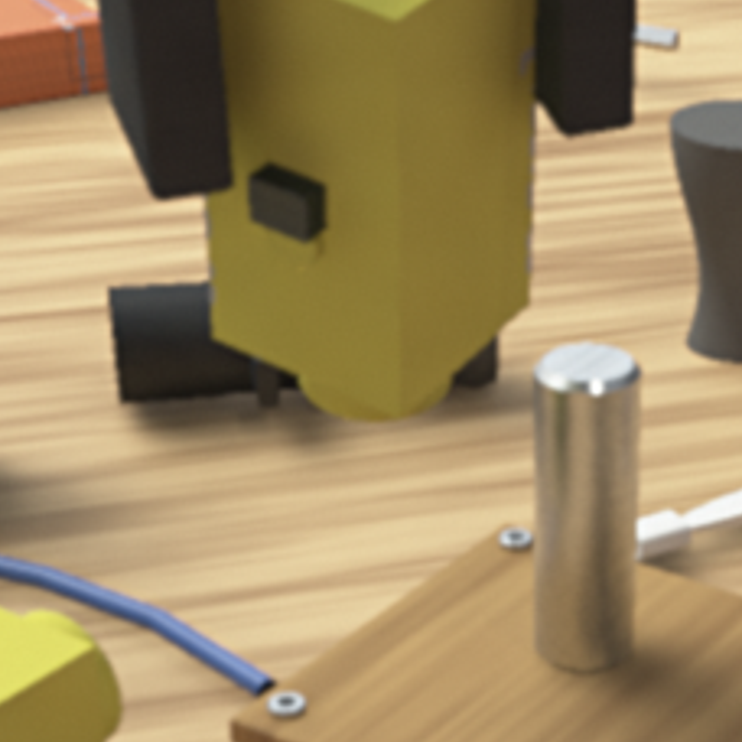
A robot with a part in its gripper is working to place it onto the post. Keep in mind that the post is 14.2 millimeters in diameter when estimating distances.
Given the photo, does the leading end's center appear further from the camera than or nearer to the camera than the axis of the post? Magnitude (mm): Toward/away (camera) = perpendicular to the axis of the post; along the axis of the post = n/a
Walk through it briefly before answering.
Leading end at [375, 377], post at [588, 362]
Gap along the axis ≈ 2.3 mm
Pushed straight on, it lands at [375, 394]
Its miss has a component of 32.5 px nearer to the camera
Scale that way ≈ 3.25 px/mm
Offset = 32.5 / 3.25 = 10.0 mm
Answer: Nearer, 10.0 mm

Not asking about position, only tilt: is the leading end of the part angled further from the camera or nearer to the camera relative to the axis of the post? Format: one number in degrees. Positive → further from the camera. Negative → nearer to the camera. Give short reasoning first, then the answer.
If it were straight, the part would be seen about 66° from end-on
It's seen about 53° from end-on
Its rear end leans 66 - 53 = 13° nearer to the camera, so its leading end points further from the camera
Answer: +13
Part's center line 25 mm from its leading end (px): [372, 207]
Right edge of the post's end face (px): [633, 362]
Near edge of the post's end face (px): [590, 381]
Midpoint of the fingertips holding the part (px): [372, 115]
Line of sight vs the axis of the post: 66°
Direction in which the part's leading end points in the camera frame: [-0.07, 0.70, 0.71]
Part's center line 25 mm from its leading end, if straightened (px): [368, 186]
